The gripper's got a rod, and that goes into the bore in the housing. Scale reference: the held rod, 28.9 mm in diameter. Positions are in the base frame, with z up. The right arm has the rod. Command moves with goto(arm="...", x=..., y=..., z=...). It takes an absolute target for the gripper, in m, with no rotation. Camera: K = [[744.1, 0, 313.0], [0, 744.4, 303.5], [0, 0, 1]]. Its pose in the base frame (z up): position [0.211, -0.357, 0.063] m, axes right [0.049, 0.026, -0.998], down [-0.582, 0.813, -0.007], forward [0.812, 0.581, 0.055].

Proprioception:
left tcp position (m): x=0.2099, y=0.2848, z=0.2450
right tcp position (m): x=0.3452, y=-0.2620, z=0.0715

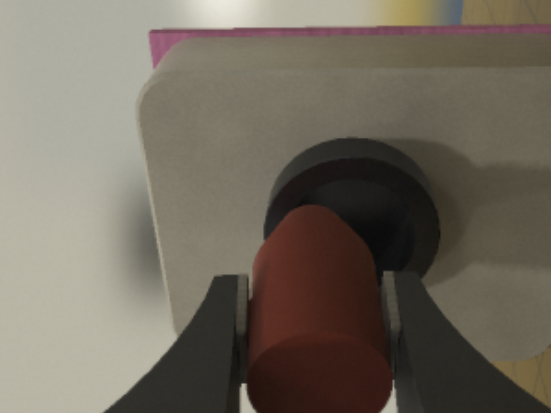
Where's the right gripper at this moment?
x=0.3452, y=-0.2620, z=0.0715
